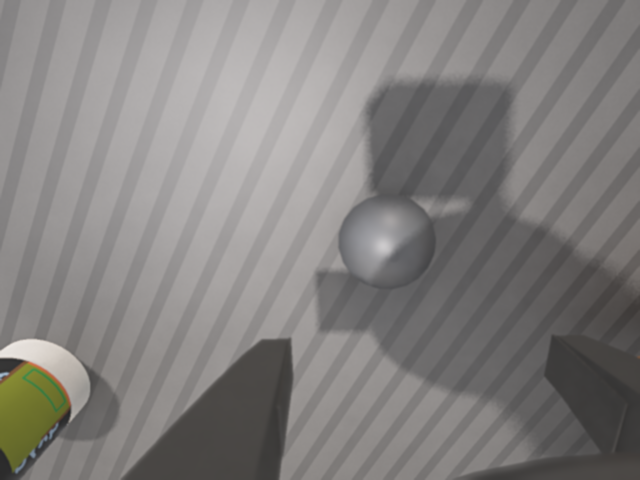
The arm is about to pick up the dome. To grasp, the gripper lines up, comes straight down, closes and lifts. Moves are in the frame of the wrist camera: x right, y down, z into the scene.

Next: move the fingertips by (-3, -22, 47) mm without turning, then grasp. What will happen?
It slips out of the fingers as they lift.

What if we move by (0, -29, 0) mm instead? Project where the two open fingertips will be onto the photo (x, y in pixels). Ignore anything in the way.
(292, 258) and (547, 254)

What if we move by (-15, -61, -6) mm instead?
(238, 145) and (507, 138)

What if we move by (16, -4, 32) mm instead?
(339, 319) and (535, 317)

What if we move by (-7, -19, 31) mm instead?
(280, 282) and (478, 278)

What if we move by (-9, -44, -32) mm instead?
(239, 196) and (602, 188)
